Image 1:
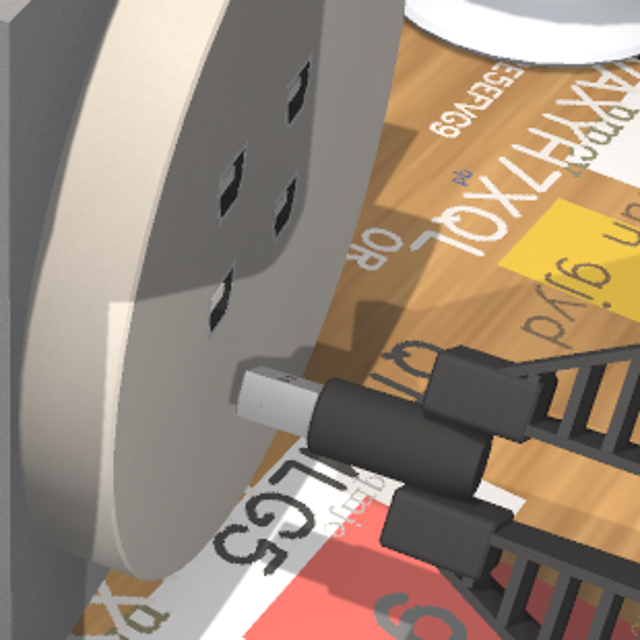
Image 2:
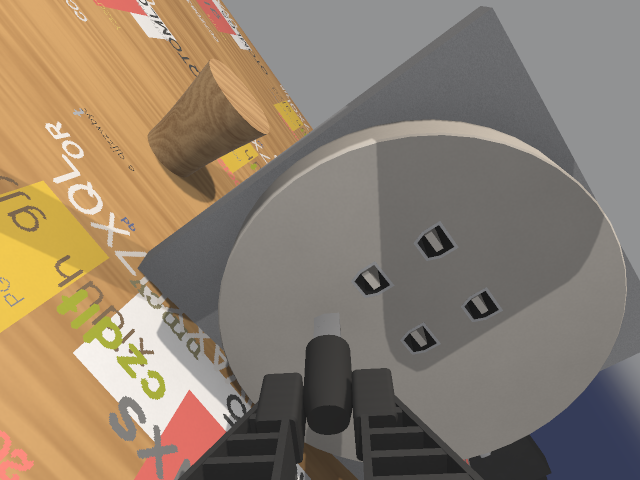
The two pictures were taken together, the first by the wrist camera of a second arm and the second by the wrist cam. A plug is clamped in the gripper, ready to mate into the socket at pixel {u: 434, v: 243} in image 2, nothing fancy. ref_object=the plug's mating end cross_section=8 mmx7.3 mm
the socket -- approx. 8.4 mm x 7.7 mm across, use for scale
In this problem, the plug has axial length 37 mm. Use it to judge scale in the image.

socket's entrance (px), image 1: [231, 185]
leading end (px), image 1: [246, 390]
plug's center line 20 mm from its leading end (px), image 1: [371, 430]
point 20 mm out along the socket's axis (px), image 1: [367, 224]
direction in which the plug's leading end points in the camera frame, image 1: [-0.87, -0.29, 0.39]
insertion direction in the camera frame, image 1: [-0.88, -0.30, 0.36]
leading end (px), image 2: [327, 324]
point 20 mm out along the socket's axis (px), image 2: [450, 281]
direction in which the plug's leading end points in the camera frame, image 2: [0.01, -0.43, 0.90]
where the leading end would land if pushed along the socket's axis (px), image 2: [327, 314]
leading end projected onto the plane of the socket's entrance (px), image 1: [217, 381]
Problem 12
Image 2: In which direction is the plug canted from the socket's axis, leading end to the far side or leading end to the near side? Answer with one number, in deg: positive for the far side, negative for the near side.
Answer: 2
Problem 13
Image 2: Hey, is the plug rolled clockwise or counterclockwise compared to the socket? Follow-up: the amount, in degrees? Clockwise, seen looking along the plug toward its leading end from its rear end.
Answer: 32° clockwise
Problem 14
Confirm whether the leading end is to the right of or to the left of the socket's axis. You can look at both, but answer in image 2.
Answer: left
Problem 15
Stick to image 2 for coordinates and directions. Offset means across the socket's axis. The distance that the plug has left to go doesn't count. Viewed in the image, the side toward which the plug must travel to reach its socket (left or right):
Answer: Right
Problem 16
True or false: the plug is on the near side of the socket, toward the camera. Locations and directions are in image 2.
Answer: False
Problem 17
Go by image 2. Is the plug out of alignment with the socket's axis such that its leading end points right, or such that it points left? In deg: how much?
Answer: 1° left
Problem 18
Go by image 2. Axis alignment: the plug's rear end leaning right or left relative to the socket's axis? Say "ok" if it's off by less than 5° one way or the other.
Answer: ok
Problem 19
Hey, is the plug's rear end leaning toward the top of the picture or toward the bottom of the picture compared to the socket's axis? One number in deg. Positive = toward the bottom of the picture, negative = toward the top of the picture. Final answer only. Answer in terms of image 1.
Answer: 0
